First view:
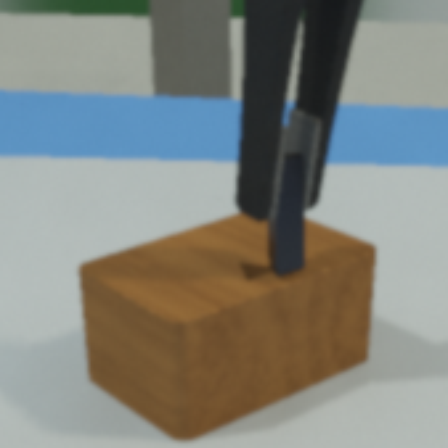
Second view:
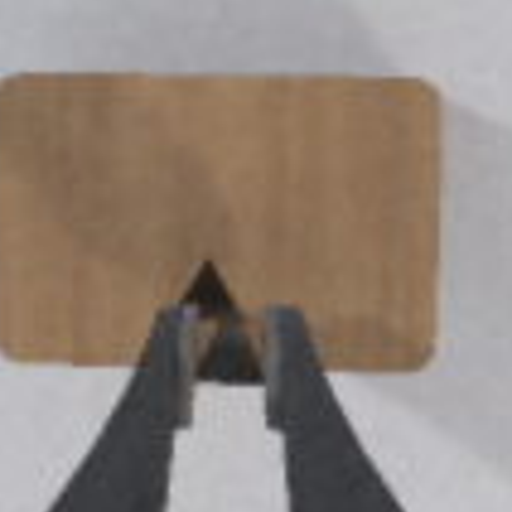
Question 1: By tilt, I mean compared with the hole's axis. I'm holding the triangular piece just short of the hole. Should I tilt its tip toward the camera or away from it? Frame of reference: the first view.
Away from the camera.

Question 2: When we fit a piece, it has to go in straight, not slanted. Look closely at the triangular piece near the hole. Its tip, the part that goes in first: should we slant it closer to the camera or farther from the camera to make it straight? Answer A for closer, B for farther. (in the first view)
B

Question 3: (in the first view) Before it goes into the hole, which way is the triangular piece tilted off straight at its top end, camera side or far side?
Far side

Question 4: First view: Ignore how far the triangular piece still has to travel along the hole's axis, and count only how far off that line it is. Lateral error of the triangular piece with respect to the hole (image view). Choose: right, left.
Right

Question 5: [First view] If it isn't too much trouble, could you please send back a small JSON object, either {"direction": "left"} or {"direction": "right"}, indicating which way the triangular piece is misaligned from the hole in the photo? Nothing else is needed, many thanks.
{"direction": "right"}

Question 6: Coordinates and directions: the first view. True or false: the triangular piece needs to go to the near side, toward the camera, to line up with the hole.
False

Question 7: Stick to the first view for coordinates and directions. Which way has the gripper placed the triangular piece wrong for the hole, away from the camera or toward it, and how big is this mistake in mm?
Toward the camera, 2 mm.
